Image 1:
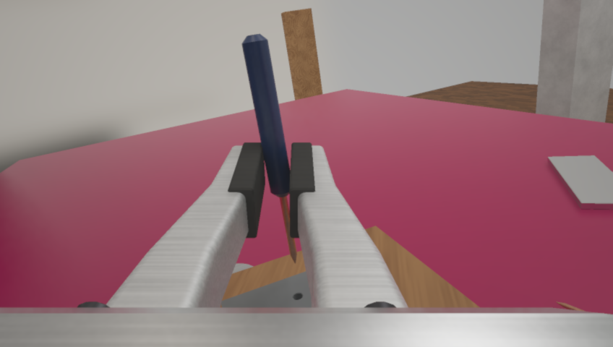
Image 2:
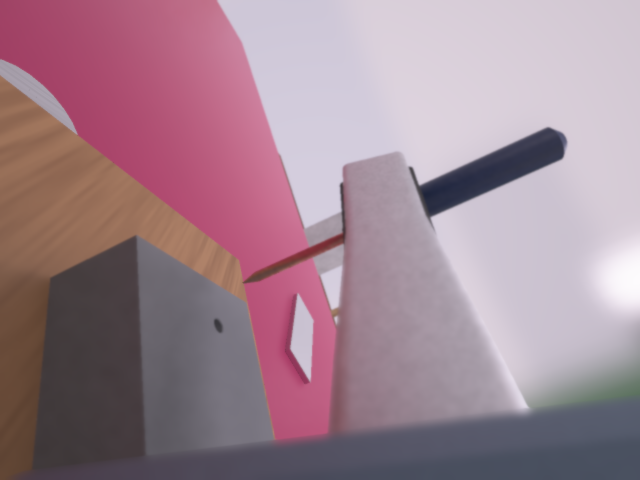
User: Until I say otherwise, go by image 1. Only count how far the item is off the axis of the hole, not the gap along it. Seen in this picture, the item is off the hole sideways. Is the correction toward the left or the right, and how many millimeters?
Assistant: Toward the left, 1 mm

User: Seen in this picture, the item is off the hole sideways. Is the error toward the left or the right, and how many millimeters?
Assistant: Toward the right, 1 mm

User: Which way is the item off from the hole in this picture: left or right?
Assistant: right

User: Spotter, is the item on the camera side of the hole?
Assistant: No

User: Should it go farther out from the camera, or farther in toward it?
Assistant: Farther in toward the camera, 11 mm.

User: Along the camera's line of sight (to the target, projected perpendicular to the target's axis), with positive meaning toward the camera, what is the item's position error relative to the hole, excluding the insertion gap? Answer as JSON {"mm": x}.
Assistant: {"mm": -11}
